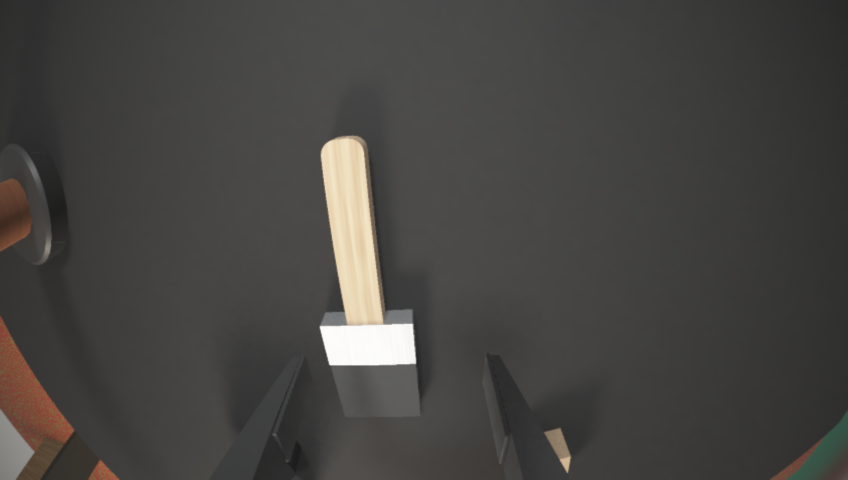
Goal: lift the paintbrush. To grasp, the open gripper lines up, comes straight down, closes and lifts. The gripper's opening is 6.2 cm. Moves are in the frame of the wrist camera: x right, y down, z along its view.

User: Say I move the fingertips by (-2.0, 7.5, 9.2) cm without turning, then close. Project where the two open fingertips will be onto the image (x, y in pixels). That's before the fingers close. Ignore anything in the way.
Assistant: (330, 424) and (424, 425)

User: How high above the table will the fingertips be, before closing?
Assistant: 0.6 cm

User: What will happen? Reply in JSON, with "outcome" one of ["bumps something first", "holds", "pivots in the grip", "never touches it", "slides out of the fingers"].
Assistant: {"outcome": "never touches it"}

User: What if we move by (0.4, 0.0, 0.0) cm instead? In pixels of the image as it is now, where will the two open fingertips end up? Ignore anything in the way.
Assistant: (320, 370) and (495, 367)

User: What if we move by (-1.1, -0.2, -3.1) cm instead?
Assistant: (242, 393) and (460, 400)

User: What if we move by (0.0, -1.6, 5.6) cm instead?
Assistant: (342, 300) and (466, 297)

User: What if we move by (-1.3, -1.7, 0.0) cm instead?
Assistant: (273, 321) and (447, 321)

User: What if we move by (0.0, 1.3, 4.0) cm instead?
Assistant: (336, 366) and (469, 365)

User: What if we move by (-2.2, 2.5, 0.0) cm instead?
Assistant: (263, 421) and (421, 429)
